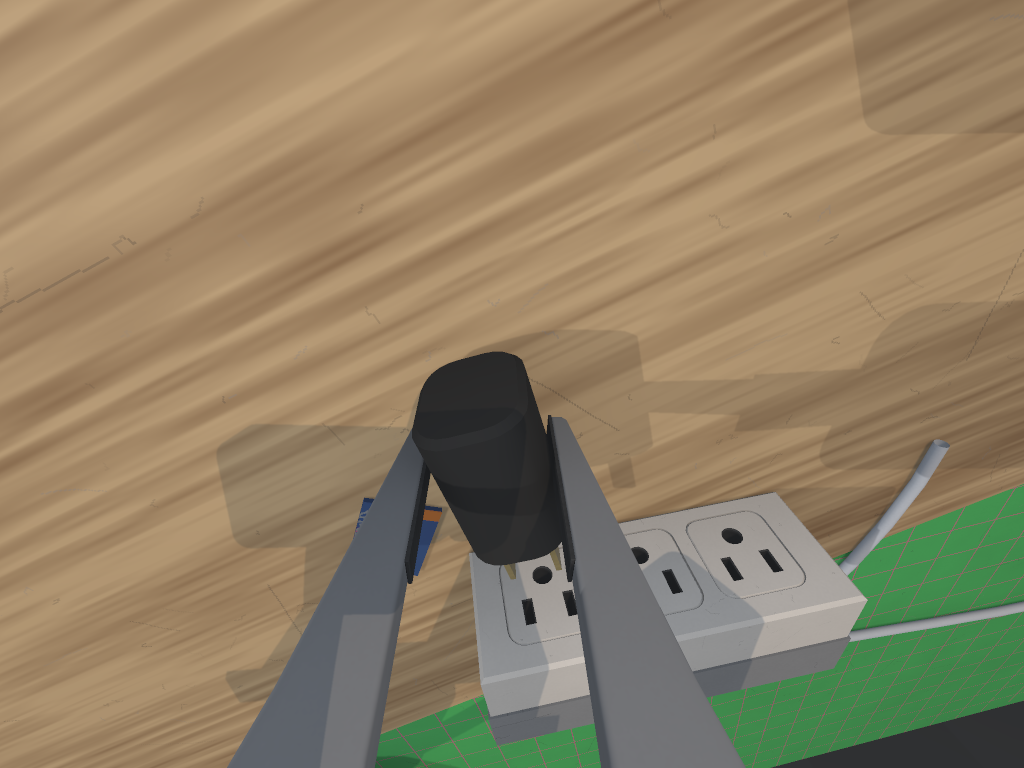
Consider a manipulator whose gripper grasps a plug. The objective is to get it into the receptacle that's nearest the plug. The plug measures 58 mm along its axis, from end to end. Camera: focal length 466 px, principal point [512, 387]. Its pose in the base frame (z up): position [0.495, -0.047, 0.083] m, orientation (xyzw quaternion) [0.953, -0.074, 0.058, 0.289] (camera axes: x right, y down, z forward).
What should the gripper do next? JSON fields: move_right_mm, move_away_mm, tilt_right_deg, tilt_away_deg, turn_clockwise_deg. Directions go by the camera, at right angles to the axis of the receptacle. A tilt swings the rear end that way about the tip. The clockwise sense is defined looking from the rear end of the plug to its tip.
{"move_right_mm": 2.0, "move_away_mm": 0.0, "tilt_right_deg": 10, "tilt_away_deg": 1, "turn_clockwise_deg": -7}
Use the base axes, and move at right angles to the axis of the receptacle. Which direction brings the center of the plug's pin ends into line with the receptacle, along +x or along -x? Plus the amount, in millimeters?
1.9 mm +x
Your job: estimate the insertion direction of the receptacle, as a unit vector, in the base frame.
[0.00, -1.00, 0.00]
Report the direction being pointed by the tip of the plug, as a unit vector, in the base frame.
[0.17, -0.99, 0.00]
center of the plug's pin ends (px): [534, 549]
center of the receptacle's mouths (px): [546, 591]
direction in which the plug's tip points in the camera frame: [0.27, 0.78, 0.56]
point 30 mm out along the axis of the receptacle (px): [538, 528]
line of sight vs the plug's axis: 37°
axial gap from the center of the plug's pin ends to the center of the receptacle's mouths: 21.3 mm
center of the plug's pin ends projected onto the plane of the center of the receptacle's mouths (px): [539, 592]
